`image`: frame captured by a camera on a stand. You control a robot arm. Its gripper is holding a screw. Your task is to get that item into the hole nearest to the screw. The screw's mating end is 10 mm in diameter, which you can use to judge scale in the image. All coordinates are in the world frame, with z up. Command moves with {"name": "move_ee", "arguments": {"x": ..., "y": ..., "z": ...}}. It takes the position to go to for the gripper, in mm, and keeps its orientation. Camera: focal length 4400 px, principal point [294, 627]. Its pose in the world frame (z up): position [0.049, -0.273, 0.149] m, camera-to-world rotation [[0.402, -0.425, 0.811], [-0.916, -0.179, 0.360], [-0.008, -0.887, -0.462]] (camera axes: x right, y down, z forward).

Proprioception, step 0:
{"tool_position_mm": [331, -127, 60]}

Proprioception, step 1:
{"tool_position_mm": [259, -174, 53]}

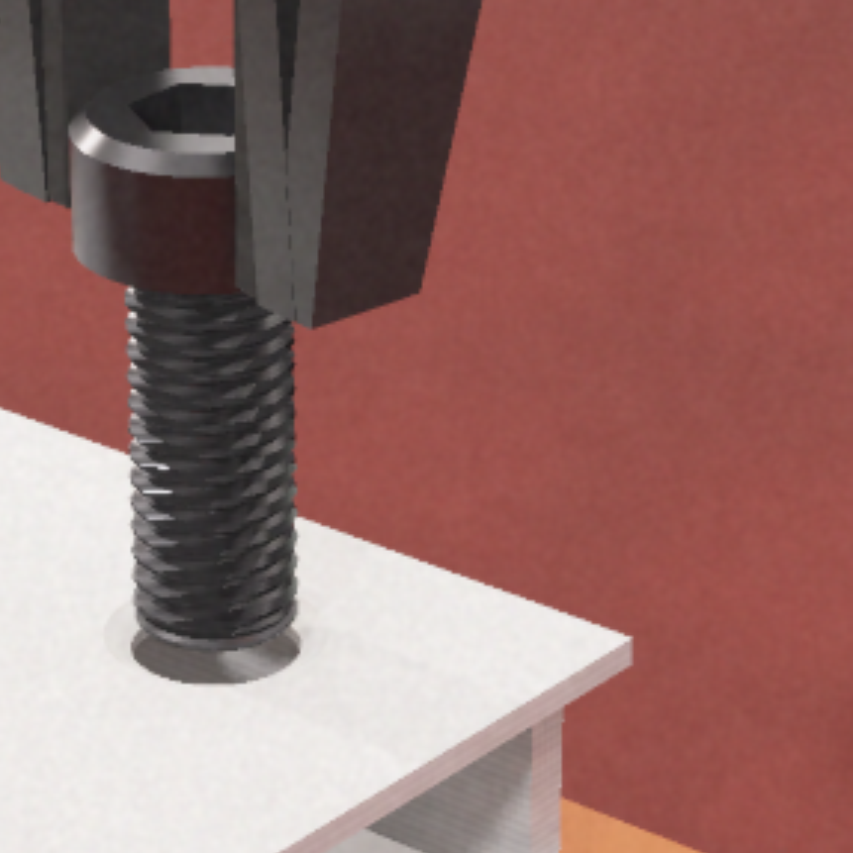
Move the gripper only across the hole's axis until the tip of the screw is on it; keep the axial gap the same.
{"name": "move_ee", "arguments": {"x": 259, "y": -174, "z": 53}}
